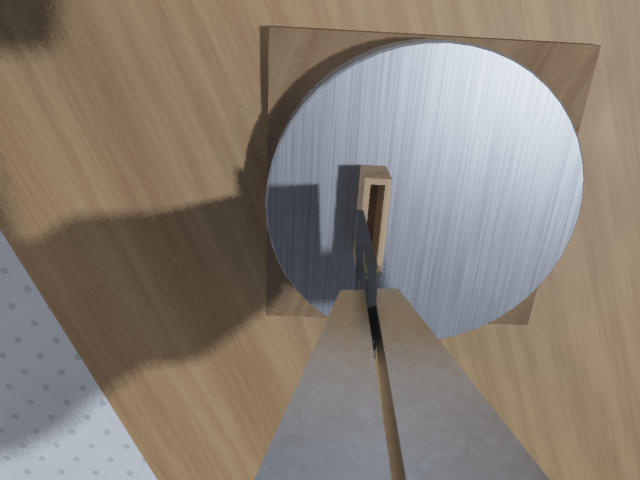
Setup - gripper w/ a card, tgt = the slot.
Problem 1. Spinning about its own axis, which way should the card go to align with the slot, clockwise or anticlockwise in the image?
It should go clockwise.
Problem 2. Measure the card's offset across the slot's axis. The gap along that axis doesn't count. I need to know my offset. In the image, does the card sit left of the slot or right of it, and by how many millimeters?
Left of it, 5.4 mm
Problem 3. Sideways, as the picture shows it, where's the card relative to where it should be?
Too far left
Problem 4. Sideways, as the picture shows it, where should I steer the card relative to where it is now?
Further right
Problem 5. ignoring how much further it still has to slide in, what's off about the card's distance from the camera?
it's too far
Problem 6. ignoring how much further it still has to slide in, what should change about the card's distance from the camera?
make it closer
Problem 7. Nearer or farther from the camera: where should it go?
nearer
